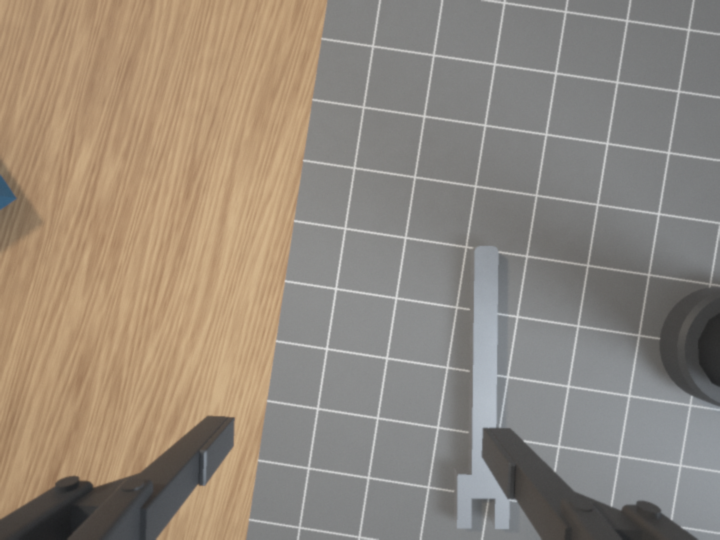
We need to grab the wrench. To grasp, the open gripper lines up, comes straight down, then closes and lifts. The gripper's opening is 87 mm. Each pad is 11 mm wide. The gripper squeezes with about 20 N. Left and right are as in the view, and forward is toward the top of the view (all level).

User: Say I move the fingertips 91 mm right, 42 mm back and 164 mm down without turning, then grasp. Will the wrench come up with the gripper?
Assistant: Yes.

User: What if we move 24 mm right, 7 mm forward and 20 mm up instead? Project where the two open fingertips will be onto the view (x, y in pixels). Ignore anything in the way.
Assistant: (292, 439) and (584, 451)

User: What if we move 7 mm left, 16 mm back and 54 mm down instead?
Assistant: (257, 416) and (433, 423)

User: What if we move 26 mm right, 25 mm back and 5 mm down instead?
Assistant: (309, 492) and (548, 503)
